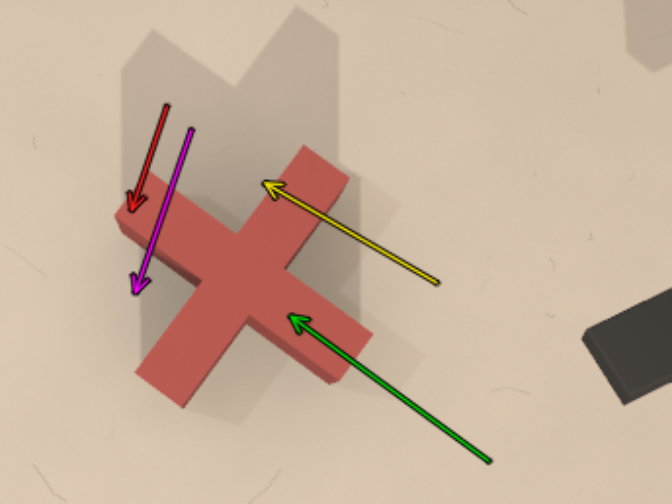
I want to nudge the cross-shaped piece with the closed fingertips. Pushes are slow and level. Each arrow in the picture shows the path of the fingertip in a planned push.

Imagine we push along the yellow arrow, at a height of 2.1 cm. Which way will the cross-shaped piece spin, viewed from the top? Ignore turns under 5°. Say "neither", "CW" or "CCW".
CCW

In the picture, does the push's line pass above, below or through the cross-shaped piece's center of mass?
Above it

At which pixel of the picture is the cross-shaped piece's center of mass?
(241, 281)

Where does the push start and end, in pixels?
From (437, 282) to (265, 183)
